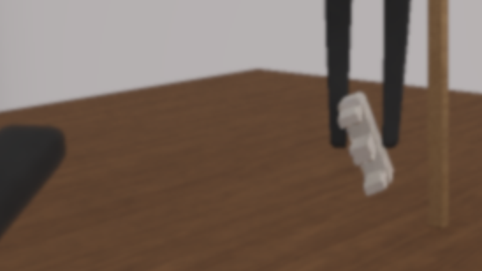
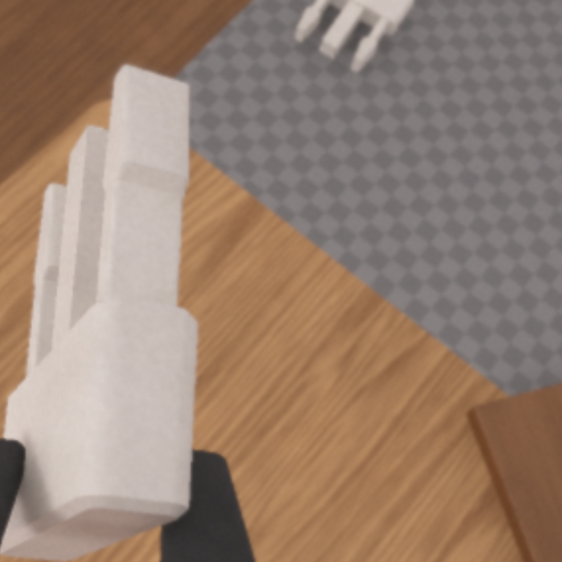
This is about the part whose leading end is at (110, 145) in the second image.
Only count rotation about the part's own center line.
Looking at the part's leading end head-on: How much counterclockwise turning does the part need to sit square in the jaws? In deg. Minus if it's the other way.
-20
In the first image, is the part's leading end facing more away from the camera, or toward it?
toward
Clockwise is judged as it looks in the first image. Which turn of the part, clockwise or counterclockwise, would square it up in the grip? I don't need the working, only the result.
clockwise
